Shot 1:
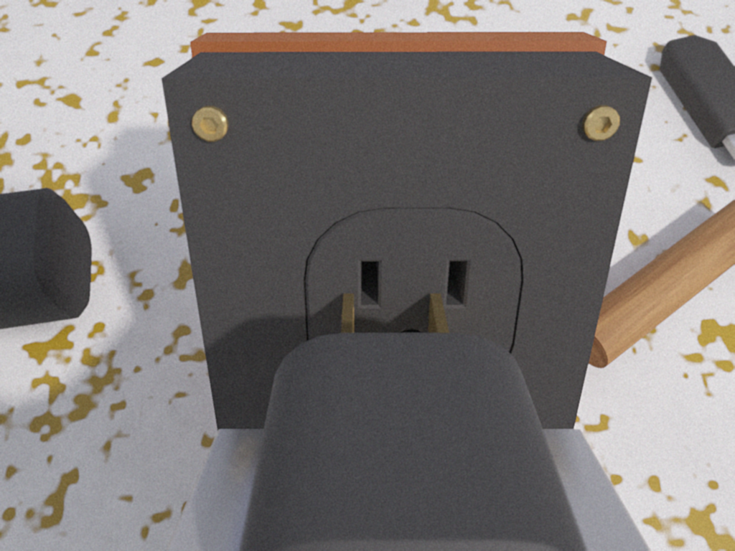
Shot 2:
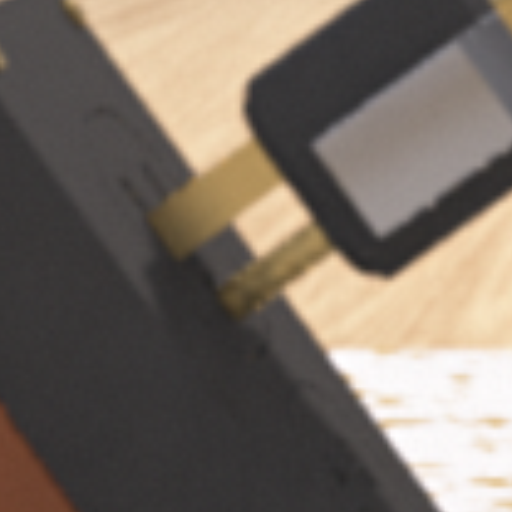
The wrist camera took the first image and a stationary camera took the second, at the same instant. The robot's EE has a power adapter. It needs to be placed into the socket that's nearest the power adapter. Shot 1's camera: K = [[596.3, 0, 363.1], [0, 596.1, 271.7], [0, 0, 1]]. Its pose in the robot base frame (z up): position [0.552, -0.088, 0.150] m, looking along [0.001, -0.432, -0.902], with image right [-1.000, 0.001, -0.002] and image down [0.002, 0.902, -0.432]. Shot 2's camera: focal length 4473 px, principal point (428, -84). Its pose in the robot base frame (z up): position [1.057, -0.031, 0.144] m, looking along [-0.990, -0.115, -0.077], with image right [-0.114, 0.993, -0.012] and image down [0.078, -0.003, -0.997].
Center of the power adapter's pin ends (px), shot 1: (390, 338)
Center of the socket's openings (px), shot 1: (411, 314)
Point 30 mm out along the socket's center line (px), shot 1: (432, 468)
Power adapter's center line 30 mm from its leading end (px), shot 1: (401, 497)
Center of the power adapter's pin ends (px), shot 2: (196, 266)
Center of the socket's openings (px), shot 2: (177, 232)
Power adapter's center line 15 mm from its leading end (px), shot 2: (298, 192)
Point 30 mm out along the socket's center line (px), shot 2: (382, 84)
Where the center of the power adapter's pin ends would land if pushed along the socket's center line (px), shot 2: (195, 267)
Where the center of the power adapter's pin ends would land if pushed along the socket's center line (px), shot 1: (390, 338)
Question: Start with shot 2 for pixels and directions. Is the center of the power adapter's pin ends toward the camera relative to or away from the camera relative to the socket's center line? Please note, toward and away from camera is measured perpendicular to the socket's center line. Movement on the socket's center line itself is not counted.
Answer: Toward
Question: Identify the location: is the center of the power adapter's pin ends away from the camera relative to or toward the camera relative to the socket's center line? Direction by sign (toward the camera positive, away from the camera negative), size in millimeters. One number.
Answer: +3.0
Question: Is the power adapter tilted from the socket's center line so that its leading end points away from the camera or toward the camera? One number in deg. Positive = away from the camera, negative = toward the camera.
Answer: 0
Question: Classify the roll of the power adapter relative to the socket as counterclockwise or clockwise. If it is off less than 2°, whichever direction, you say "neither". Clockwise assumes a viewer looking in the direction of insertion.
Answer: neither
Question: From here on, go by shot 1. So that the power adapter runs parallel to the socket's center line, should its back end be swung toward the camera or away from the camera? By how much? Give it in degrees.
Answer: 0°
